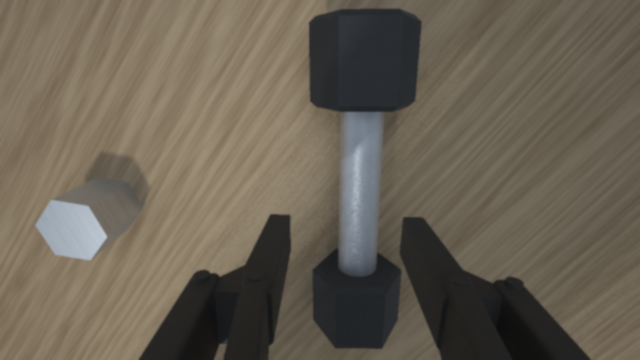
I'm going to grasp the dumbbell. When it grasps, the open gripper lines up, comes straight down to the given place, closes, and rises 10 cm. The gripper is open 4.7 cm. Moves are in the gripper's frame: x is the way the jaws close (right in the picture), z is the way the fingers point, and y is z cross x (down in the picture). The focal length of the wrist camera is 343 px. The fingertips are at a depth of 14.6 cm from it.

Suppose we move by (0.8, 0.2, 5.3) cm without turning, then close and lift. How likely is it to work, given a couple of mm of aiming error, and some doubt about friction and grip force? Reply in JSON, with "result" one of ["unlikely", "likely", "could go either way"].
{"result": "unlikely"}
